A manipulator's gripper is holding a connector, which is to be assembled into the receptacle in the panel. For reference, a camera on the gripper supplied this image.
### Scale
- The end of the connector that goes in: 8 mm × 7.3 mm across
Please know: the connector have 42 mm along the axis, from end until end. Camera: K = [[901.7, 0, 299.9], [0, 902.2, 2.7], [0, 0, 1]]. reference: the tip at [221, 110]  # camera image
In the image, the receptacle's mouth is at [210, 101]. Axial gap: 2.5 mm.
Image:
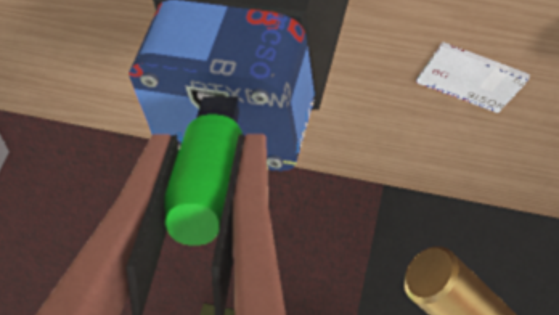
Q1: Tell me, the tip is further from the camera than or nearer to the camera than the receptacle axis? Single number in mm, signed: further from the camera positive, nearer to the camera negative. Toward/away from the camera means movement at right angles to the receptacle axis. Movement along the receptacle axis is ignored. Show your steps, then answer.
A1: Tip at [221, 110], receptacle at [210, 101]
Gap along the axis ≈ 2.5 mm
Pushed straight in, it lands at [224, 101]
Its miss has a component of 4.6 px nearer to the camera
Scale that way ≈ 2.29 px/mm
Offset = 4.6 / 2.29 = 2.0 mm
Answer: -2.0
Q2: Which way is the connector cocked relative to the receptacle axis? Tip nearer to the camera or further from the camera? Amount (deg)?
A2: further, 30 degrees
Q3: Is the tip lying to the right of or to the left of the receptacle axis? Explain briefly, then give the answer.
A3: Tip at [221, 110], receptacle at [210, 101]
Gap along the axis ≈ 2.5 mm
Pushed straight in, it lands at [224, 101]
Its miss has a component of 13.4 px to the right
Scale that way ≈ 4.42 px/mm
Offset = 13.4 / 4.42 = 3.0 mm
Answer: right
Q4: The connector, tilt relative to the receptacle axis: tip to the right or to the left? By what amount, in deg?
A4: left, 2 degrees
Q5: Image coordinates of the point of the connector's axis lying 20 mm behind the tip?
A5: [209, 158]
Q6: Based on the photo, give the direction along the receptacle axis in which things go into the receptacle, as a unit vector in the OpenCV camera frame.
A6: [0.24, -0.75, 0.62]
